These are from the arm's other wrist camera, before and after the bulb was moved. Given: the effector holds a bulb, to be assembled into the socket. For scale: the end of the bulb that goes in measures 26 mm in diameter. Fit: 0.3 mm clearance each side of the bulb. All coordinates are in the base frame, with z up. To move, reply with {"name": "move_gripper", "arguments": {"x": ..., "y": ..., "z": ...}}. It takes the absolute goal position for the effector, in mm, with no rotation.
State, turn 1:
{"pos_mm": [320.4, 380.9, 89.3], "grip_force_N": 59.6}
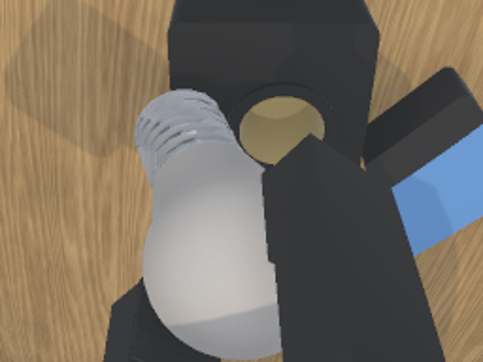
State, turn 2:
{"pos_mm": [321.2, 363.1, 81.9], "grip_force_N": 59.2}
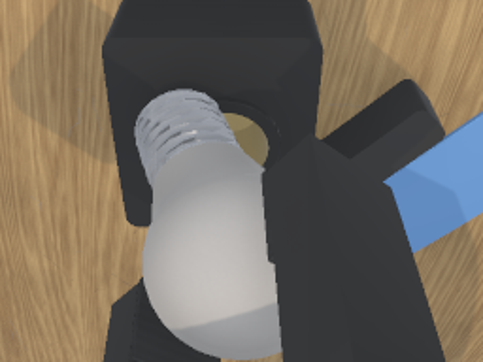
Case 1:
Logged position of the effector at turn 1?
[320.4, 380.9, 89.3]

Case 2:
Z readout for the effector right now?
81.9

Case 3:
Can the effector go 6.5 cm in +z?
{"name": "move_gripper", "arguments": {"x": 321.2, "y": 363.1, "z": 146.9}}

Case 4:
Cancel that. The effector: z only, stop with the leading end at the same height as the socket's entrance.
{"name": "move_gripper", "arguments": {"x": 321.2, "y": 363.1, "z": 77.8}}
